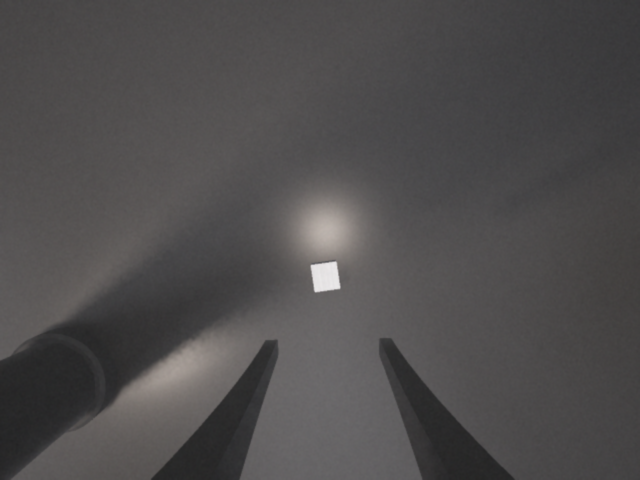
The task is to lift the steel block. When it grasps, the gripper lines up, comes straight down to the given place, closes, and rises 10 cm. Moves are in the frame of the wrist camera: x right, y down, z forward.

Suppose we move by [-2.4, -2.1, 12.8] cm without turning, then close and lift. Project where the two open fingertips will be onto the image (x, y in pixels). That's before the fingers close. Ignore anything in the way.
[268, 277] and [326, 276]

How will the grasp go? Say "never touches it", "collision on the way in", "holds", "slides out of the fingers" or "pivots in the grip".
collision on the way in

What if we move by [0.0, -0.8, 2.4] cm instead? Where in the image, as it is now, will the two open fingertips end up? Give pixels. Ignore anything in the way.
[283, 320] and [371, 319]

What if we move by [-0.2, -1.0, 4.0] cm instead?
[283, 311] and [364, 309]
